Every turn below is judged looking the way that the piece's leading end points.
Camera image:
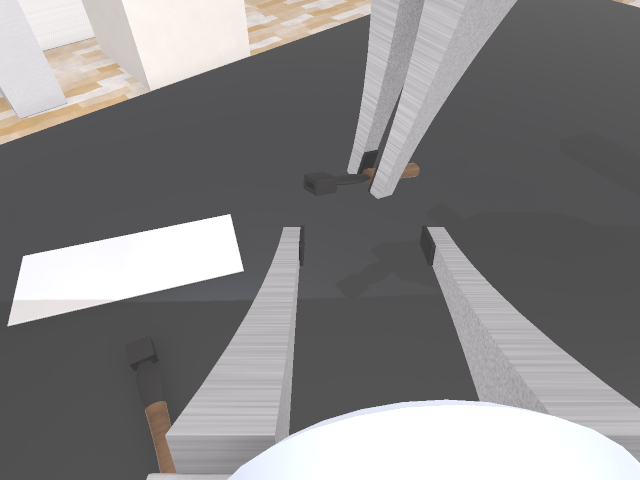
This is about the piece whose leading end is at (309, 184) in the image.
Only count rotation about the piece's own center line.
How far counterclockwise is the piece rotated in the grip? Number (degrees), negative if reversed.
-17
